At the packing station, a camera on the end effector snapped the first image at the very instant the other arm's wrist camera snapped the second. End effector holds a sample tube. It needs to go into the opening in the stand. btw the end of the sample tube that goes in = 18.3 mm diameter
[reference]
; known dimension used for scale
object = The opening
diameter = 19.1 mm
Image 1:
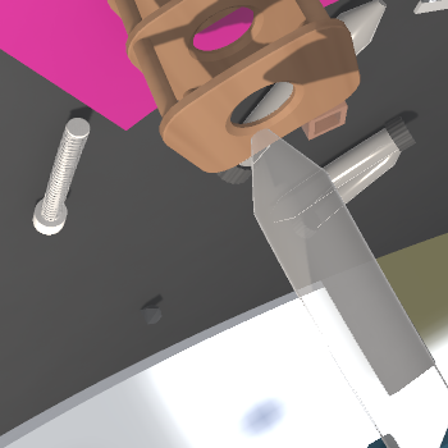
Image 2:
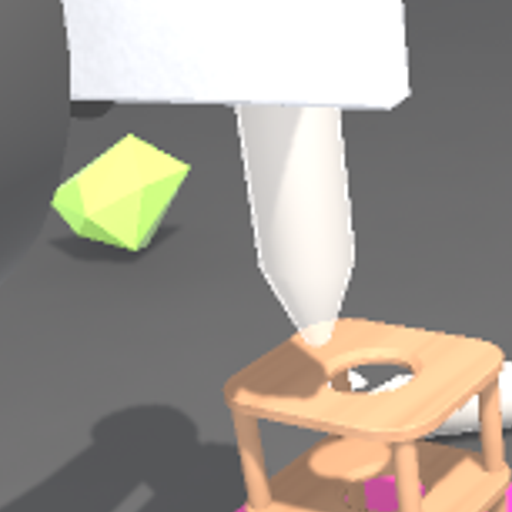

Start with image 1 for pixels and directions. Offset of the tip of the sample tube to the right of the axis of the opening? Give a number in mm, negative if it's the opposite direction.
-3.9

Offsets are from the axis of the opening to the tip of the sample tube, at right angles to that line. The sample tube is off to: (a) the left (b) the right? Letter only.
a

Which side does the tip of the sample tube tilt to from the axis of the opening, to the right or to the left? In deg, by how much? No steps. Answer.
right, 1°

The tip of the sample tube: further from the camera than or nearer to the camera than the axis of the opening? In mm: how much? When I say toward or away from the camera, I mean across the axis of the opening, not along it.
nearer, 19.3 mm

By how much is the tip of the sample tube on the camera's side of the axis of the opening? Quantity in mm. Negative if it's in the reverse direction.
19.3
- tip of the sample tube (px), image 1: (260, 134)
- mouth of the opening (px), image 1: (265, 109)
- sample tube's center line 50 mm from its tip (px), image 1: (364, 326)
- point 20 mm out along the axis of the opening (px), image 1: (297, 168)
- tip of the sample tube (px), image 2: (317, 341)
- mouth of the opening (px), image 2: (369, 369)
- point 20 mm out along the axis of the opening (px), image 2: (359, 282)
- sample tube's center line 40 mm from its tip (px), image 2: (291, 137)
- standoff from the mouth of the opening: 15.3 mm
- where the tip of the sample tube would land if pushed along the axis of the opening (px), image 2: (327, 410)
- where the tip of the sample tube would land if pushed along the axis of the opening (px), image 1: (234, 85)
